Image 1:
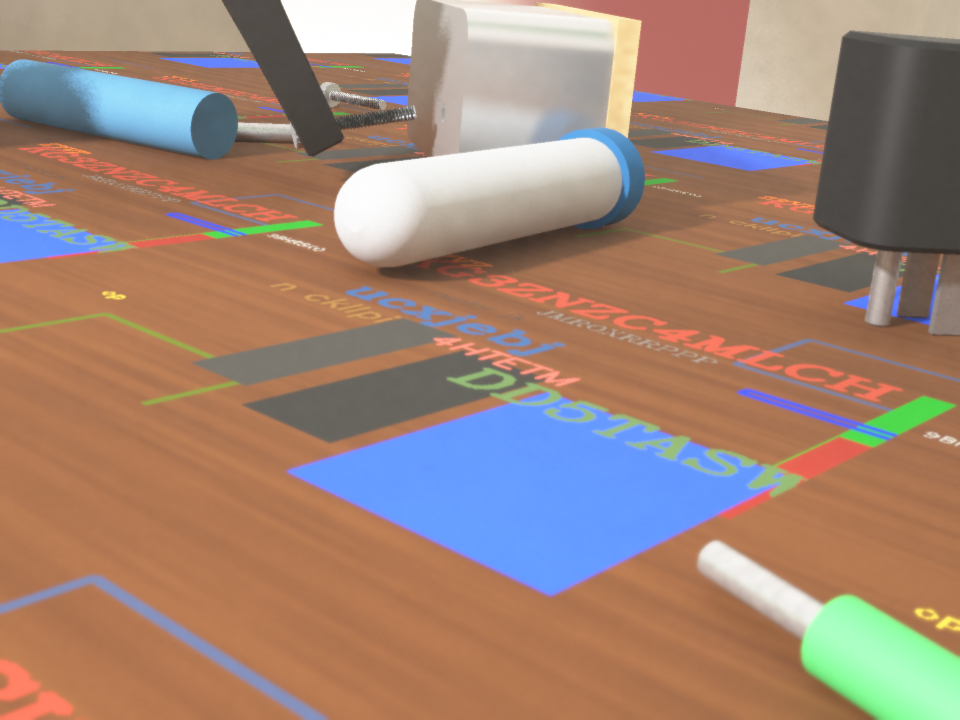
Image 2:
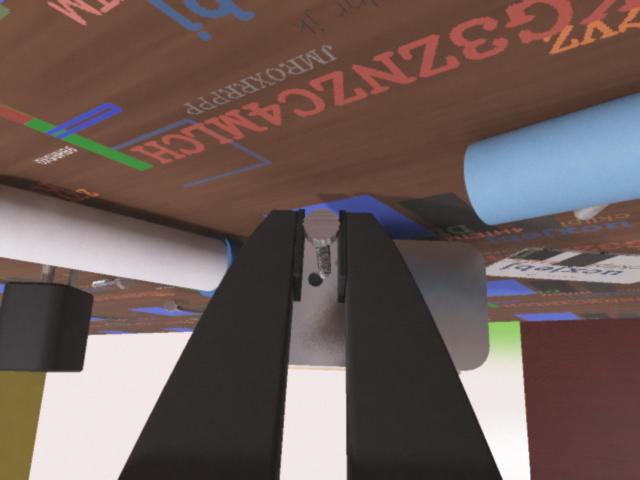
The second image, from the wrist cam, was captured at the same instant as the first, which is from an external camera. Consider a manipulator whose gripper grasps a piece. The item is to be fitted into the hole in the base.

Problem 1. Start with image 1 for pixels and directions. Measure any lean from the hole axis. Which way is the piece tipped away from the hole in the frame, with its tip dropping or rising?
rising
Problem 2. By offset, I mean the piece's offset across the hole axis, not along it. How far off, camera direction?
3 mm too far from the camera.
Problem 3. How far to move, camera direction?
3 mm toward the camera.
